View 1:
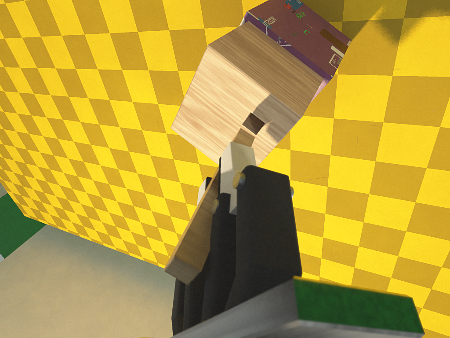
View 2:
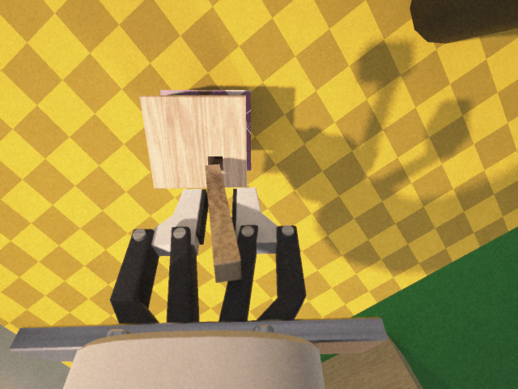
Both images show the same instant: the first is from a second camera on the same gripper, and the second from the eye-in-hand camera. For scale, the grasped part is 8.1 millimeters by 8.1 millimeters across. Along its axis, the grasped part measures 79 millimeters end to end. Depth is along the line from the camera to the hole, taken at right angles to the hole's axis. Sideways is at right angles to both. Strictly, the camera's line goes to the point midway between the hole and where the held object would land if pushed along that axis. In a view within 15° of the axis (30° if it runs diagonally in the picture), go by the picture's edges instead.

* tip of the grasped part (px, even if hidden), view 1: (243, 138)
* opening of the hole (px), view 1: (253, 123)
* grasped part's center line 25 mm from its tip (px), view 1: (230, 165)
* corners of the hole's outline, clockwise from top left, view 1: (250, 112), (265, 123), (256, 135), (241, 124)
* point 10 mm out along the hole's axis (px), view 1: (245, 133)
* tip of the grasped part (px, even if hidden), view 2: (212, 171)
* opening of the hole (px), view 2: (215, 163)
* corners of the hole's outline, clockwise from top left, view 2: (207, 156), (222, 156), (223, 170), (208, 170)
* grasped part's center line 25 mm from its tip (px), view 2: (215, 191)
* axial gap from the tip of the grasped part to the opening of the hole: 13.9 mm
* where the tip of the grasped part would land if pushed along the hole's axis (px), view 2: (215, 164)
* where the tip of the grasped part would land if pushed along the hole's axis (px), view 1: (254, 124)
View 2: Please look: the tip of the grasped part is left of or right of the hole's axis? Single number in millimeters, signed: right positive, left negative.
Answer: 0.3
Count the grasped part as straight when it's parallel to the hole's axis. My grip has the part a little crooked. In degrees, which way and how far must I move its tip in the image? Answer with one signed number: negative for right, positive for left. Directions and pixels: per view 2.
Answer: -11.6°
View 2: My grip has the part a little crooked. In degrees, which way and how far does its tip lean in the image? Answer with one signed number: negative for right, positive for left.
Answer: 11.6°
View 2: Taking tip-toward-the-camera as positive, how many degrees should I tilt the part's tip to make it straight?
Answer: -1.9 degrees
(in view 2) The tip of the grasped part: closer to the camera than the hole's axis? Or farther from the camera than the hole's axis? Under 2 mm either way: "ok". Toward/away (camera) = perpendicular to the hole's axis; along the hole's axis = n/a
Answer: ok
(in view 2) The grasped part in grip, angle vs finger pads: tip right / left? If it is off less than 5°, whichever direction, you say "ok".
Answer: left
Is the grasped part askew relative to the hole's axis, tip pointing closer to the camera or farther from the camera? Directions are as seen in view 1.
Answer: farther
